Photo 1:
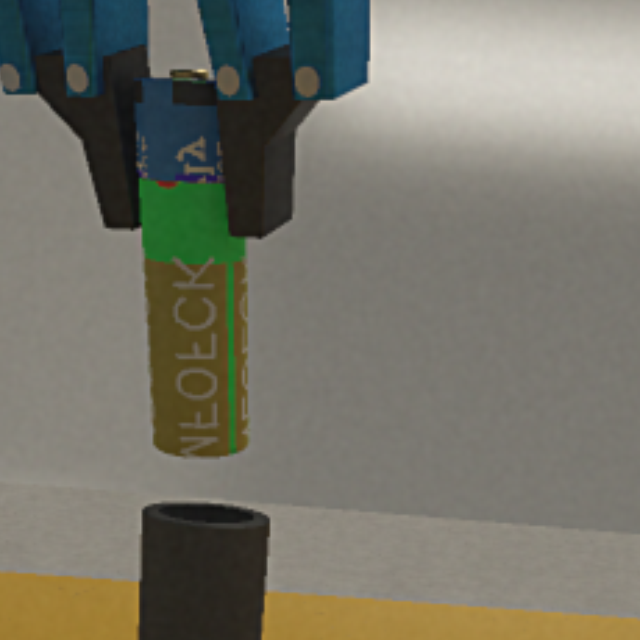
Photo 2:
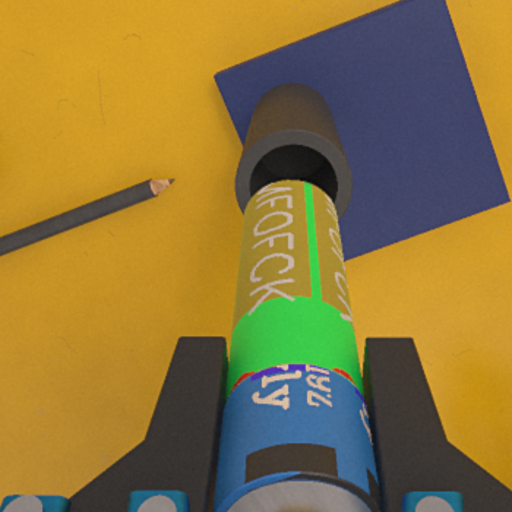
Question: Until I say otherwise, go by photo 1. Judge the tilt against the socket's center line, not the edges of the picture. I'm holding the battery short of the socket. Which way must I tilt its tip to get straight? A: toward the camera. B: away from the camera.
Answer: A
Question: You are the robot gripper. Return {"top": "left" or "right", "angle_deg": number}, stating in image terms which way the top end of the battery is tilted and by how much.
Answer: {"top": "left", "angle_deg": 5}
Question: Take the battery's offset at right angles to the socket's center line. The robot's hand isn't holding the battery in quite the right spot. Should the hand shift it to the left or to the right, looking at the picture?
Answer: It should shift it to the right.
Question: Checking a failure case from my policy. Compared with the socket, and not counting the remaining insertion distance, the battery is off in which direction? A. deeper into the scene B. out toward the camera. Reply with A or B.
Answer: B
